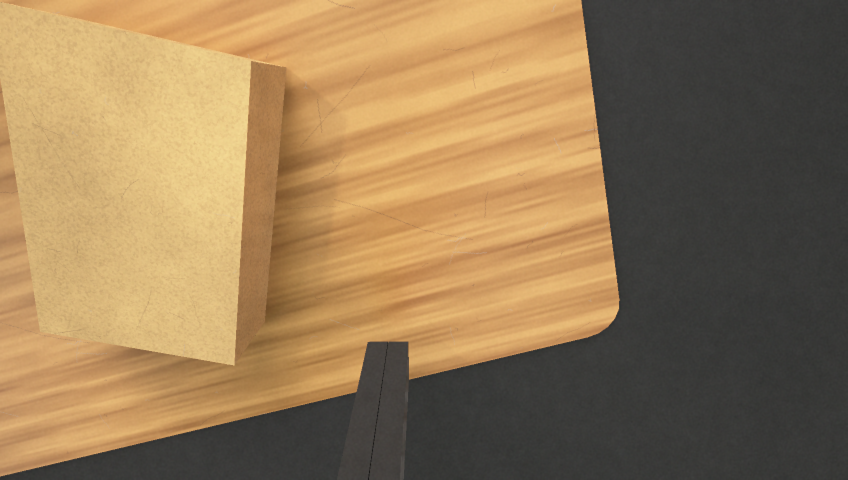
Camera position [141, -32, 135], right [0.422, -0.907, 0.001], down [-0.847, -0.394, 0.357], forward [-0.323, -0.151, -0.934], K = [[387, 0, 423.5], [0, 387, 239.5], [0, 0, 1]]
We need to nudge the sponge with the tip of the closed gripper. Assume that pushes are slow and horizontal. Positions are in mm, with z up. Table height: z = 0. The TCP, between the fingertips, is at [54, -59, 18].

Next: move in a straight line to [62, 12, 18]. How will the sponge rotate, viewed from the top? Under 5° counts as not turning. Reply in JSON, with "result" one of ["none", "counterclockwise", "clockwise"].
{"result": "clockwise"}

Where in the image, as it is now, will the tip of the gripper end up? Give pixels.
[200, 264]

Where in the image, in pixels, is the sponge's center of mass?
[161, 201]
